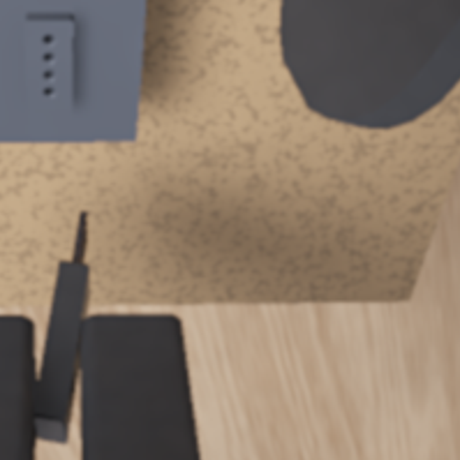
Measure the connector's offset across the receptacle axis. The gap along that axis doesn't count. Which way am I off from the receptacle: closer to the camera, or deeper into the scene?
Deeper into the scene.
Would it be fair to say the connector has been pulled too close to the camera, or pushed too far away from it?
pushed
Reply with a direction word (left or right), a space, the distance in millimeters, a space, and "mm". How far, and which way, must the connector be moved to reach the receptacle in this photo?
left 3.8 mm
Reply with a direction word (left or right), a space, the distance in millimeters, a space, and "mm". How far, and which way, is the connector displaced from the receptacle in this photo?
right 3.8 mm
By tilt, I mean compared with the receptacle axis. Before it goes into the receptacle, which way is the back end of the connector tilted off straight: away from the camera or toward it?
The back end is tilted 17° away from the camera.
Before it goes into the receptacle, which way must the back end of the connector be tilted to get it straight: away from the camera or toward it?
The back end must be tilted 17° toward the camera.
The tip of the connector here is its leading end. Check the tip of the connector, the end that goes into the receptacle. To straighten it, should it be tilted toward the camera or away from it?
Away from it
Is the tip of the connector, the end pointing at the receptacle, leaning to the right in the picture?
Yes
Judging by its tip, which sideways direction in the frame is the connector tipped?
Right
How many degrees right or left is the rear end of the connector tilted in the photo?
11° left.
